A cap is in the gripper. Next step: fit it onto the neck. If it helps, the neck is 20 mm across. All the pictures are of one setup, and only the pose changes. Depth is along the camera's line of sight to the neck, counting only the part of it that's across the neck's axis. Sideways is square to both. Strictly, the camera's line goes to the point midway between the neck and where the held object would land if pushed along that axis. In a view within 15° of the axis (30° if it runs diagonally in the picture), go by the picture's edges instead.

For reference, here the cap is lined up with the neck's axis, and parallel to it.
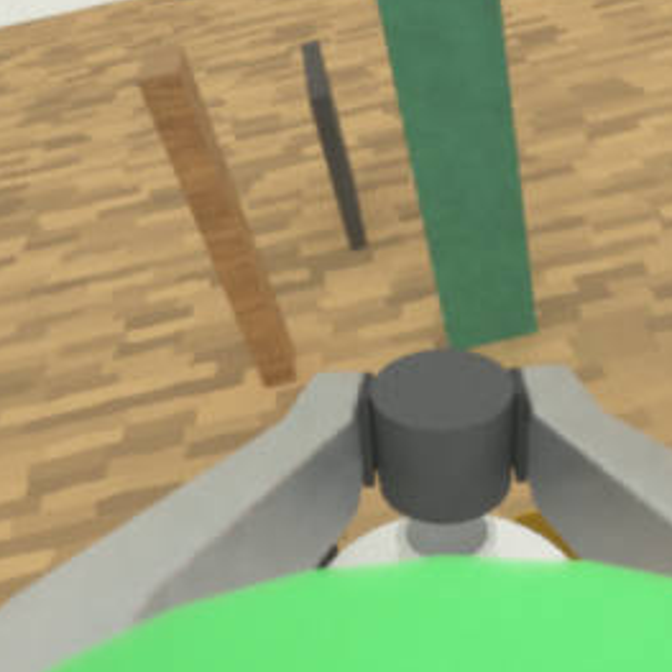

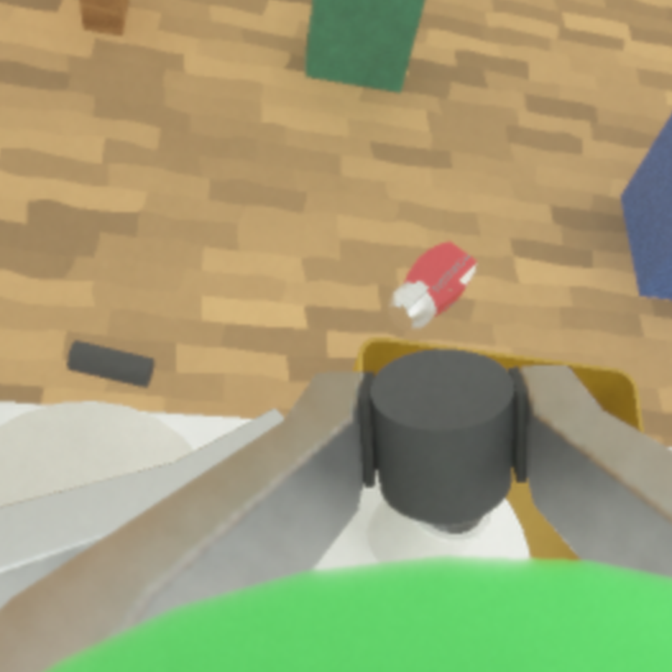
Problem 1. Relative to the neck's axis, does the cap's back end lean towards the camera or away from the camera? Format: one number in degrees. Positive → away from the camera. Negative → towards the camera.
3
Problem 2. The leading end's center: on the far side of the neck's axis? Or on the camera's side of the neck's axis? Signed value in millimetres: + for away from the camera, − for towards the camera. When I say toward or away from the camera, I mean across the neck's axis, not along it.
-2
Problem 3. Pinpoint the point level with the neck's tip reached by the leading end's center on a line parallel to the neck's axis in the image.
[432, 495]

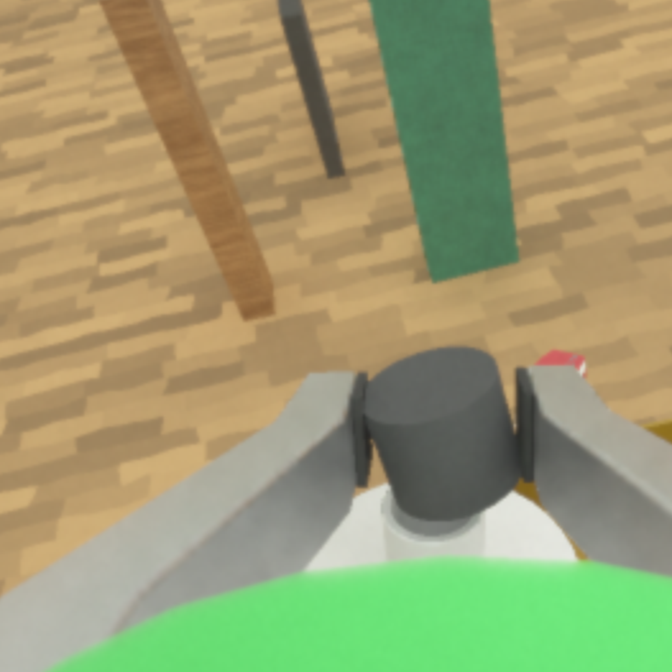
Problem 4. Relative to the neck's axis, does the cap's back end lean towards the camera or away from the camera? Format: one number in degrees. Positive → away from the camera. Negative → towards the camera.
9
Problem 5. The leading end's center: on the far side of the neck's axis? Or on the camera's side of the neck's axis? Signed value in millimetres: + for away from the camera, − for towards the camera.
0
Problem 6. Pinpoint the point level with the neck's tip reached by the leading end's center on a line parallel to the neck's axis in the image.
[458, 502]
